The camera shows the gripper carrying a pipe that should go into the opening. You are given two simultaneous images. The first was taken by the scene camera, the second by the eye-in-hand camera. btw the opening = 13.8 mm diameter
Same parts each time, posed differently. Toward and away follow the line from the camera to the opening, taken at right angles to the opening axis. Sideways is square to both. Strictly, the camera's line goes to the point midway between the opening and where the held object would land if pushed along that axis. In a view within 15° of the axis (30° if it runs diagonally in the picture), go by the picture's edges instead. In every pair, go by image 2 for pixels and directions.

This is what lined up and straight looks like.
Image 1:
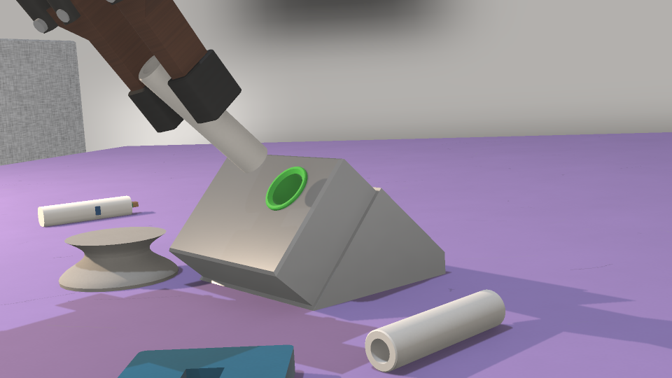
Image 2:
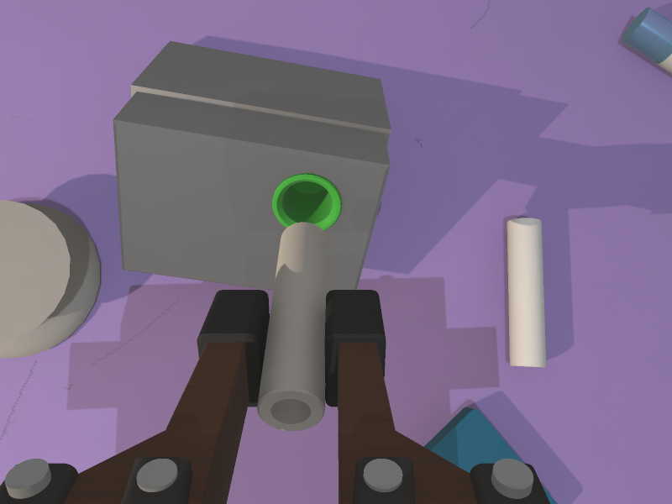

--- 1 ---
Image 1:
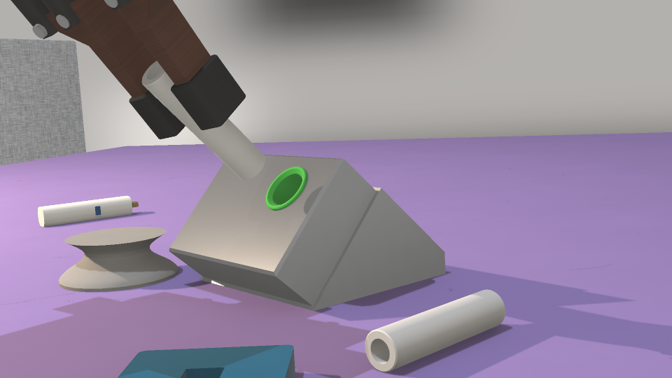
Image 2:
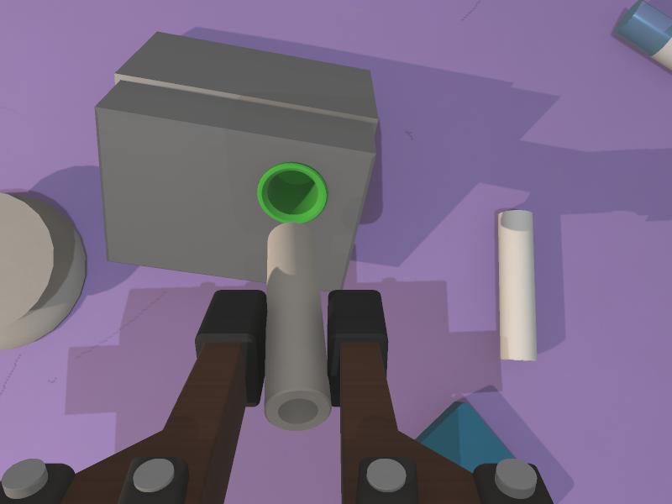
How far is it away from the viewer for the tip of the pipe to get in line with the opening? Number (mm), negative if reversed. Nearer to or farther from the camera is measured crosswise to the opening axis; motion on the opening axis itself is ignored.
-3.1
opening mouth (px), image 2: (292, 195)
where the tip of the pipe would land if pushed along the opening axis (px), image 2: (295, 206)

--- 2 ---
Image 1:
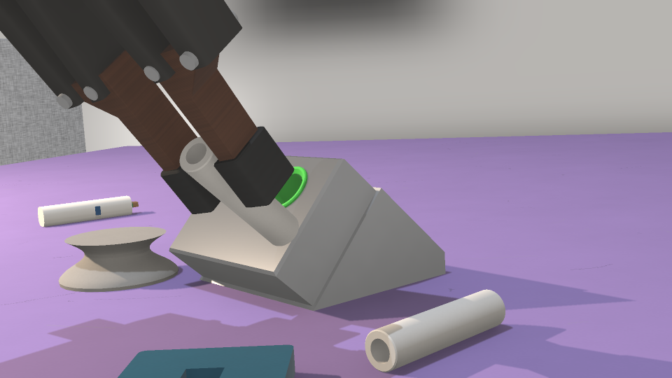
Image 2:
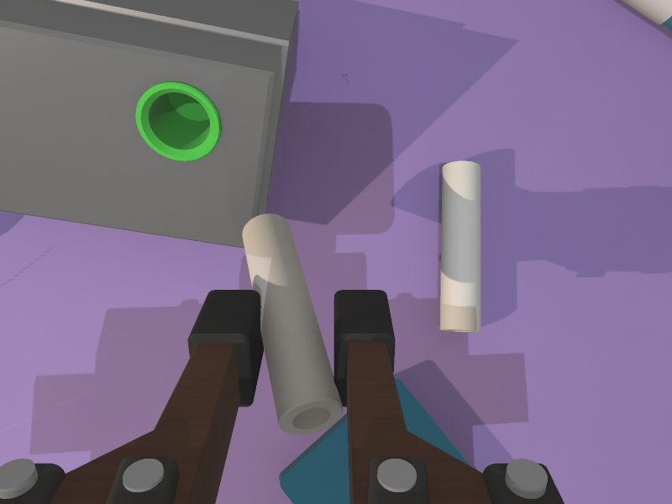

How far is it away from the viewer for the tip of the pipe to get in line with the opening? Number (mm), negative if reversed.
-15.3
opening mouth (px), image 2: (178, 124)
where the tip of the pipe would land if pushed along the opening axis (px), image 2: (269, 216)

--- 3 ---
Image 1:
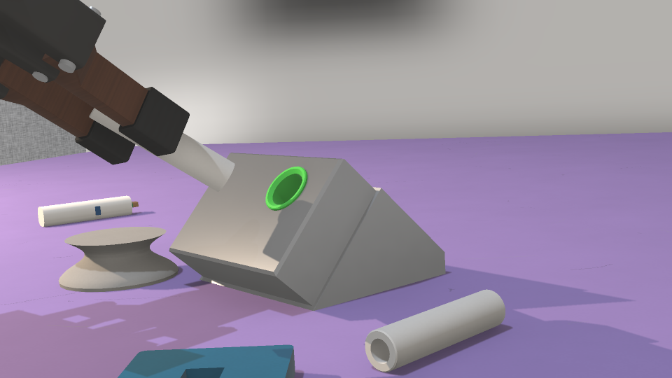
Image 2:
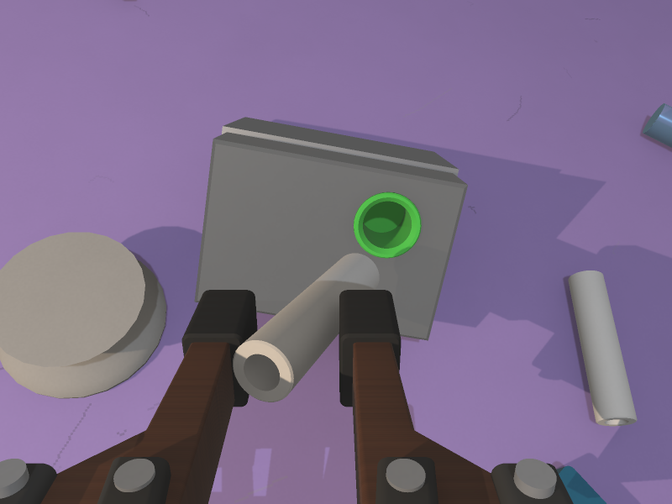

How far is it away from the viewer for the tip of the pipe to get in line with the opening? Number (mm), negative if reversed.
-5.4
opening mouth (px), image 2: (387, 226)
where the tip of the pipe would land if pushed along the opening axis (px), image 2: (354, 253)
